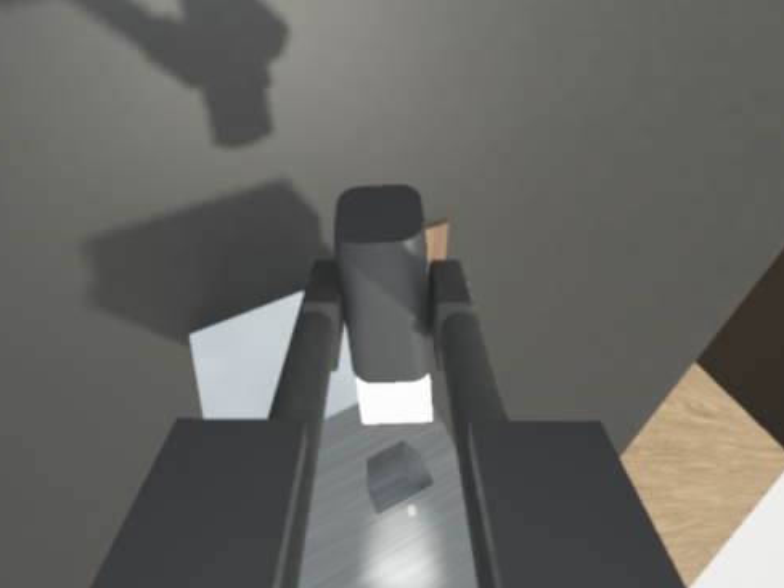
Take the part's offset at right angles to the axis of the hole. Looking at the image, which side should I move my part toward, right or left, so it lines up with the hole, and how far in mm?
Left, 1 mm

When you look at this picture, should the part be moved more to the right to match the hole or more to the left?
left

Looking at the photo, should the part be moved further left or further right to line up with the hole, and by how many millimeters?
Further left, 1 mm

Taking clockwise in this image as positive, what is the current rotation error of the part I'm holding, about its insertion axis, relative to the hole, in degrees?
+25°

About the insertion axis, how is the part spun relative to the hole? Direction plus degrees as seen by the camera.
CW 25°

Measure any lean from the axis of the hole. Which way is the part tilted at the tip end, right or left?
Right
